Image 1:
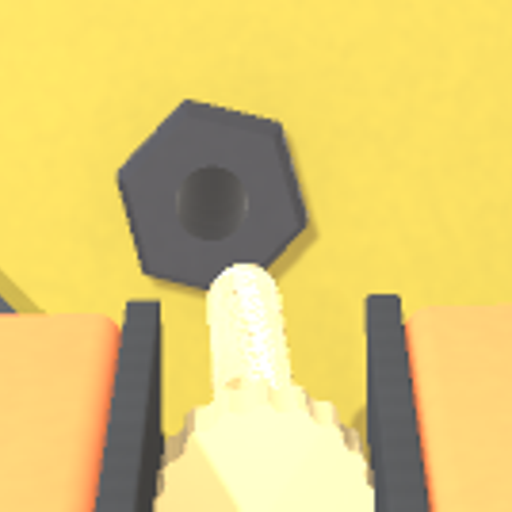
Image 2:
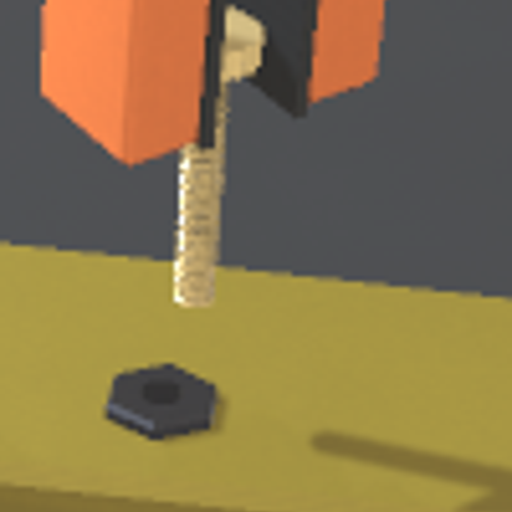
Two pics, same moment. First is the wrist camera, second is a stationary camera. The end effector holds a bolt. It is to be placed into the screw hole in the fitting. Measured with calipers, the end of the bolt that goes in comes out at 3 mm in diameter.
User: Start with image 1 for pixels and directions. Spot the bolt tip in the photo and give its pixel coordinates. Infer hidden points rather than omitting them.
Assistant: [244, 299]
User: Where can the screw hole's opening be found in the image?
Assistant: [211, 203]
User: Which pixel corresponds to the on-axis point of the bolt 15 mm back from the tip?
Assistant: [258, 441]
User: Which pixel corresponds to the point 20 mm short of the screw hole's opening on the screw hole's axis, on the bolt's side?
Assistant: [198, 364]
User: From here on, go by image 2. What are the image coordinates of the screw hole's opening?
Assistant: [162, 392]
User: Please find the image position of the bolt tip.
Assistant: [193, 298]
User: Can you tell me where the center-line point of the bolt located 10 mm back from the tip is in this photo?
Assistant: [201, 176]
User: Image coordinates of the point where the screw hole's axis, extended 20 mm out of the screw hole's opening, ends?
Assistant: [168, 156]
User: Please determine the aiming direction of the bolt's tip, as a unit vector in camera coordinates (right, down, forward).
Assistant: [-0.11, 0.79, 0.61]
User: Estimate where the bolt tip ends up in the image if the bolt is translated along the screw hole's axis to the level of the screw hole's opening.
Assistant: [190, 395]
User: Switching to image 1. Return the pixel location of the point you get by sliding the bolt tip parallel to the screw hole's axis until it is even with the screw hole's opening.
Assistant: [246, 237]
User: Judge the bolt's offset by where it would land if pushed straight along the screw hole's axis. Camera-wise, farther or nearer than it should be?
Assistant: Farther
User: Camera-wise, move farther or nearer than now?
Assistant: Nearer
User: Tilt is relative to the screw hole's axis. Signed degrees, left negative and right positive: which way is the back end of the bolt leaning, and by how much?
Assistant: +2°
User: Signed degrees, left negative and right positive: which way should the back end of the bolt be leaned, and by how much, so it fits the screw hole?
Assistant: -2°
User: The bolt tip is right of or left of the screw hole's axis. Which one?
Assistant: right
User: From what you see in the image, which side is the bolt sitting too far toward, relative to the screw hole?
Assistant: The right
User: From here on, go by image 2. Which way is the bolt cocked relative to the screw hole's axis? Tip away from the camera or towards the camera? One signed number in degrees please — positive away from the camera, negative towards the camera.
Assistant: -2
